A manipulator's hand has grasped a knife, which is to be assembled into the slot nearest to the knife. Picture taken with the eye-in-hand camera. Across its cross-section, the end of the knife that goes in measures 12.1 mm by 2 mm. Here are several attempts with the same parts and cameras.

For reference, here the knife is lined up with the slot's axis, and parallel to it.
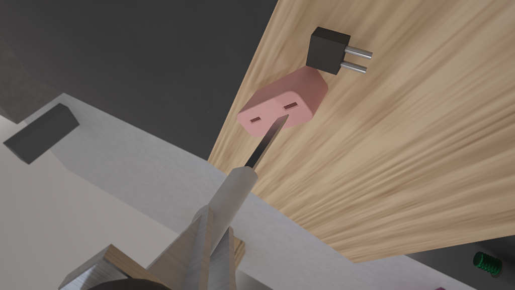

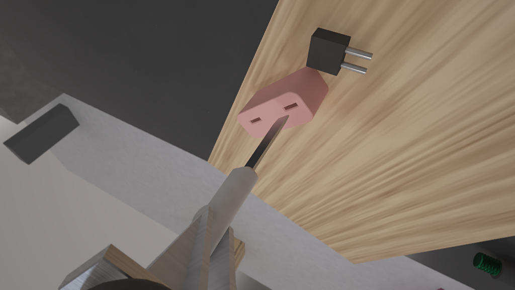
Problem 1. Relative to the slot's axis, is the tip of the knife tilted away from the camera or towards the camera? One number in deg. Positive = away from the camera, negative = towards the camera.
0
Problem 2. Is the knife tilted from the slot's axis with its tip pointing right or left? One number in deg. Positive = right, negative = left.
0
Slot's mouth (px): [290, 107]
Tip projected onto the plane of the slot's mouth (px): [290, 107]
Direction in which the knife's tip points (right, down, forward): [0.47, -0.68, 0.56]
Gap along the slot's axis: 12.2 mm

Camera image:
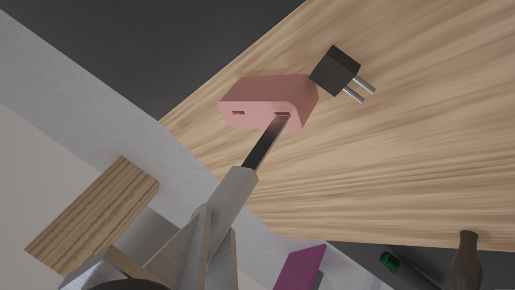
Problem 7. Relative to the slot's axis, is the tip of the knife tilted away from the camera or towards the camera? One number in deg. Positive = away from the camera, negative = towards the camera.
0
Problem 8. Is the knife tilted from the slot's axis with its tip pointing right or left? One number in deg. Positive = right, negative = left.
0
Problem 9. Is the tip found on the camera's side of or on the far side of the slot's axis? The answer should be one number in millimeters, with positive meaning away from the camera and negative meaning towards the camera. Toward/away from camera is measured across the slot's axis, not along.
-1.5
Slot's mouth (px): [282, 114]
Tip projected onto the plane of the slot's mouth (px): [284, 114]
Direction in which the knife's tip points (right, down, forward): [0.47, -0.68, 0.56]
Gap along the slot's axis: 2.1 mm

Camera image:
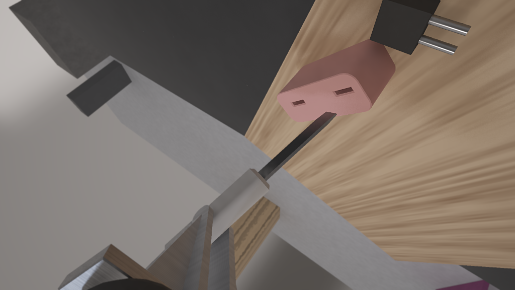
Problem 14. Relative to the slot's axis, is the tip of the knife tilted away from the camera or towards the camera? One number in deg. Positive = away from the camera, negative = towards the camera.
-17
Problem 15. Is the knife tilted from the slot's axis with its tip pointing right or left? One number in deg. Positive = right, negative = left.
10
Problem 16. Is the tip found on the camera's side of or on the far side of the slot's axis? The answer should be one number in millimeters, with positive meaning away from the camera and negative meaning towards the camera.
1.0
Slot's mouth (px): [343, 91]
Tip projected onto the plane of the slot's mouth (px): [345, 94]
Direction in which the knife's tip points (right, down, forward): [0.74, -0.66, 0.09]
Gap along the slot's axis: 17.3 mm

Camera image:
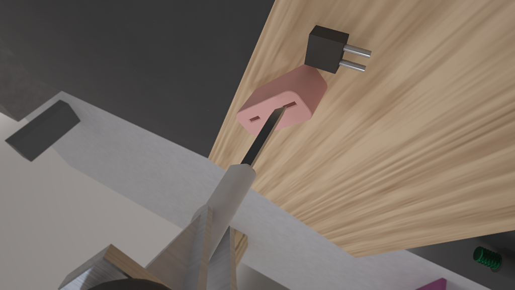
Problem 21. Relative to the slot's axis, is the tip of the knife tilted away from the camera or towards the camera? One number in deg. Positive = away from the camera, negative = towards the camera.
-2
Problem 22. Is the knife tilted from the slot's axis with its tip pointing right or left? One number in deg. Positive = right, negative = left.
-2
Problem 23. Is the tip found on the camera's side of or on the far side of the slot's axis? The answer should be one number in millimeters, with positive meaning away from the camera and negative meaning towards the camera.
-6.0
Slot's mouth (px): [289, 105]
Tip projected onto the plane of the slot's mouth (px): [287, 98]
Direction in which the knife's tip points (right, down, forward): [0.45, -0.74, 0.51]
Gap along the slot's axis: 11.9 mm
